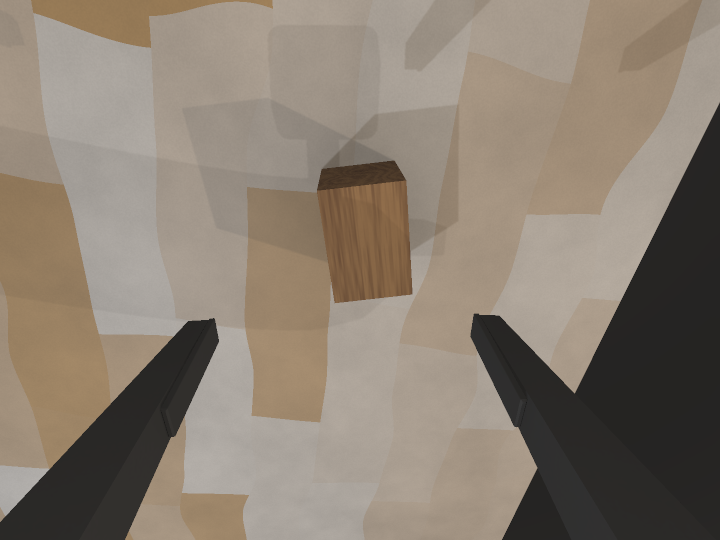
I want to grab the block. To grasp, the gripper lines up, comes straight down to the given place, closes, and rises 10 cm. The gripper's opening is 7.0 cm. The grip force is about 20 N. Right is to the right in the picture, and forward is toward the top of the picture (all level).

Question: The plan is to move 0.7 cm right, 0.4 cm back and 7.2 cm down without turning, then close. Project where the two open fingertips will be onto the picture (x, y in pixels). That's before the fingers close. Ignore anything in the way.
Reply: [281, 241] and [439, 240]

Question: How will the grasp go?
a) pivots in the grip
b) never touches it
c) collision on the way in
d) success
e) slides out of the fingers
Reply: d

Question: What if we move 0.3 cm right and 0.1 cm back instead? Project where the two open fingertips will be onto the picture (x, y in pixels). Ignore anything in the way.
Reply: [227, 332] and [479, 327]

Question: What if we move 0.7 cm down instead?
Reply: [224, 315] and [464, 311]

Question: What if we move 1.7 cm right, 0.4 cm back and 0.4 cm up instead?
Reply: [279, 348] and [534, 343]
